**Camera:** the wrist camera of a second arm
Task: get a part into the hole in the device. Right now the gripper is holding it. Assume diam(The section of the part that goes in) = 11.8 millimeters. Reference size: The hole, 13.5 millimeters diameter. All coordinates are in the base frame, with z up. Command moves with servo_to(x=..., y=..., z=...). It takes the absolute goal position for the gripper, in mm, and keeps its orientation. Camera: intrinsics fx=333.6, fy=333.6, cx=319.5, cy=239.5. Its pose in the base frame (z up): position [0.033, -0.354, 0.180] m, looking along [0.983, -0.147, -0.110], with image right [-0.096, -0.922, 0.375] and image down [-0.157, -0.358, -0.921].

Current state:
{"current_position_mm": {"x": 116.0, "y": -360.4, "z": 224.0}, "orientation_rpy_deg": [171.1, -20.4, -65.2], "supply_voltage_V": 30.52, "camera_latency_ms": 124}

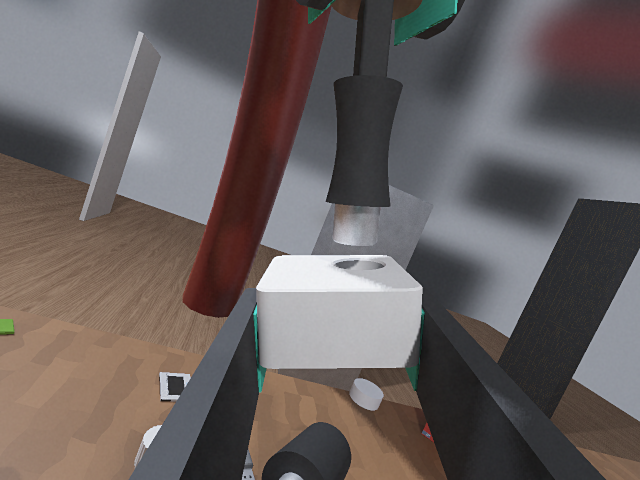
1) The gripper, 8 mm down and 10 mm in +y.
servo_to(x=116.0, y=-350.4, z=216.0)
